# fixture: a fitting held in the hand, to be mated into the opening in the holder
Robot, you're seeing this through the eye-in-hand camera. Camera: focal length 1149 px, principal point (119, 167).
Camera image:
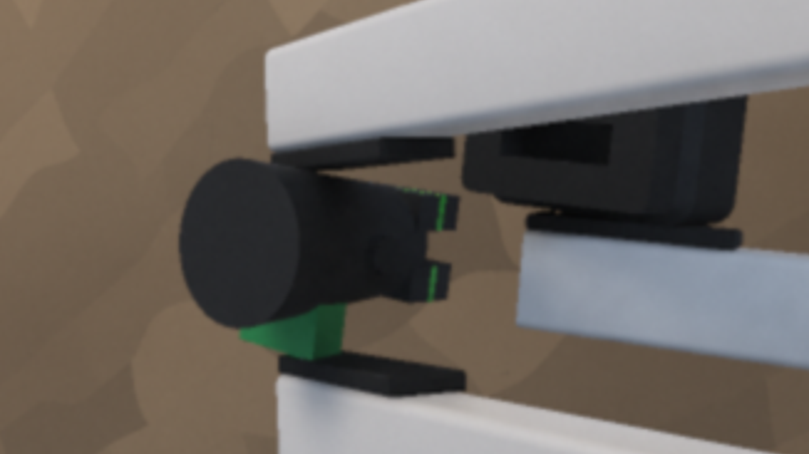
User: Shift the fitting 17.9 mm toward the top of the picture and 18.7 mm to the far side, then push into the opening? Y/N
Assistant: No. That move goes the wrong way. Move the fitting 17.9 mm toward the top of the picture and 18.7 mm to the near side. Then slide it straight in.
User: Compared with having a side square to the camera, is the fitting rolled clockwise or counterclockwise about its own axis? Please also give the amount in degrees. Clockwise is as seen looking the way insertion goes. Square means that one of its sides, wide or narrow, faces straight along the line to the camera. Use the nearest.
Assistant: clockwise, 11°
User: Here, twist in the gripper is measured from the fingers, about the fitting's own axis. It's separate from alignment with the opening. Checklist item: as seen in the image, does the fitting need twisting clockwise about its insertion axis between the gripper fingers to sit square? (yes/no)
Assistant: No
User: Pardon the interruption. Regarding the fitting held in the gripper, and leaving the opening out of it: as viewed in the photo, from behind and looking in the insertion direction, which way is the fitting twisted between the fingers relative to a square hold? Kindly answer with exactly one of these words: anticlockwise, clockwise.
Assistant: clockwise
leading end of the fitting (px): (411, 239)
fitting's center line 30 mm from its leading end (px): (262, 242)
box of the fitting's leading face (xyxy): [366, 184, 458, 296]
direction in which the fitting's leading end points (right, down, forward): [0.74, 0.03, 0.68]
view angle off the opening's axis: 27°
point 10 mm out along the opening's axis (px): (516, 97)
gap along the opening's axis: 1.2 mm
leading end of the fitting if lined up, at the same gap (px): (553, 102)
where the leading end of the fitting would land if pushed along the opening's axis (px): (416, 239)
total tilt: 0°
